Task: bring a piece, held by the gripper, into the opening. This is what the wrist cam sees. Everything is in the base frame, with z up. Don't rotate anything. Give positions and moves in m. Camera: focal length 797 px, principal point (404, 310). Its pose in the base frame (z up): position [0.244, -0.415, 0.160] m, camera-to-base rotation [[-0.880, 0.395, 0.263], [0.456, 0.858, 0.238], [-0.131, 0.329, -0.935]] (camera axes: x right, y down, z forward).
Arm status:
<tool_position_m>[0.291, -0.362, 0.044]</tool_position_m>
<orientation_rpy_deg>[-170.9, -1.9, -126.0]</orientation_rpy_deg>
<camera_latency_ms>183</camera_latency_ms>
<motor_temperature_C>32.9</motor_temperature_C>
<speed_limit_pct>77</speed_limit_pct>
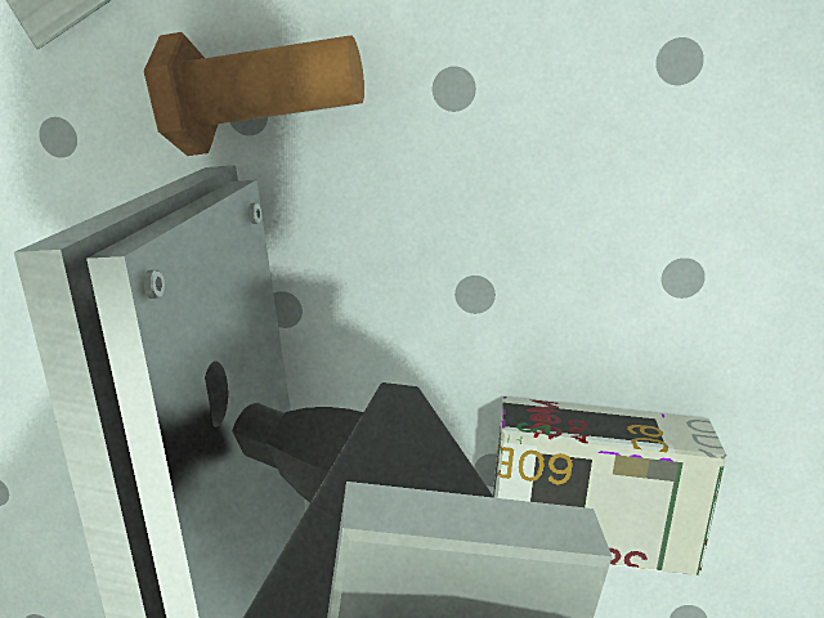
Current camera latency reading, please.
183 ms

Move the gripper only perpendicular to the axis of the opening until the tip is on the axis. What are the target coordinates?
[0.288, -0.370, 0.048]

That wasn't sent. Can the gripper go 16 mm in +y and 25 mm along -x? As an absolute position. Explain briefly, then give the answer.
Now at [0.291, -0.362, 0.044]
Move by [-0.025, 0.016, 0.000]
x: 0.291 - 0.025 = 0.266
y: -0.362 + 0.016 = -0.346
z: 0.044 + 0.000 = 0.044
Final answer: [0.266, -0.346, 0.044]
